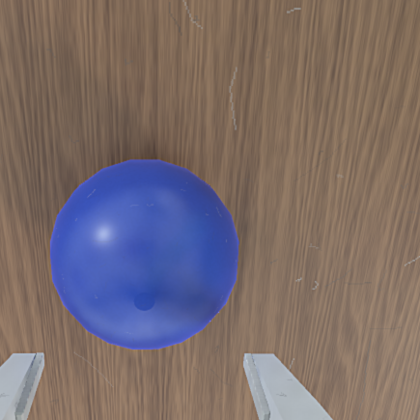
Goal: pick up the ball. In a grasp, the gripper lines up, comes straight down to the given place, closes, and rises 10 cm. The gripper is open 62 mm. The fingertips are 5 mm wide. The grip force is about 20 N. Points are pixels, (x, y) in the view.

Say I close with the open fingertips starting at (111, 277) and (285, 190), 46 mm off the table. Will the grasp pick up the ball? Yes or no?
No
